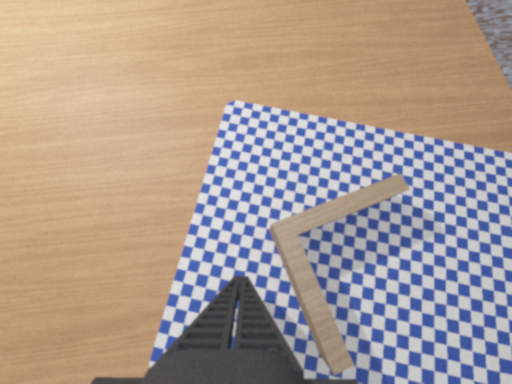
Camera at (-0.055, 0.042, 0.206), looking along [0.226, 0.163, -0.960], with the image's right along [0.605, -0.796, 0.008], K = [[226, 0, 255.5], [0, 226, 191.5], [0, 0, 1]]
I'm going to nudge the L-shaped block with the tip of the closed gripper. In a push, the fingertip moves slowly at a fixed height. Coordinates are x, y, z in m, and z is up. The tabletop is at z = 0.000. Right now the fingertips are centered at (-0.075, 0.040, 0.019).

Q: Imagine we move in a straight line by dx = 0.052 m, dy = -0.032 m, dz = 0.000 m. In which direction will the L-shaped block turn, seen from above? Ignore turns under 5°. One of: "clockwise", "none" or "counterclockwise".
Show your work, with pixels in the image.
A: The push goes from (241, 280) to (312, 251).
In the image, it goes mostly right.
The center of mass is at (323, 245).
The push's line passes through the center of mass.
Pushing right, through the center of mass, slides it with almost no turn.
Answer: none

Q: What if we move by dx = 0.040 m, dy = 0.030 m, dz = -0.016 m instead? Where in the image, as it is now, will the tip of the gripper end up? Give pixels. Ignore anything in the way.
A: (243, 219)

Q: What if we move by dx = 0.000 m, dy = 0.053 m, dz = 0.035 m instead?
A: (175, 233)

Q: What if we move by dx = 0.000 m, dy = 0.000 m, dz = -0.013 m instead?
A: (241, 278)
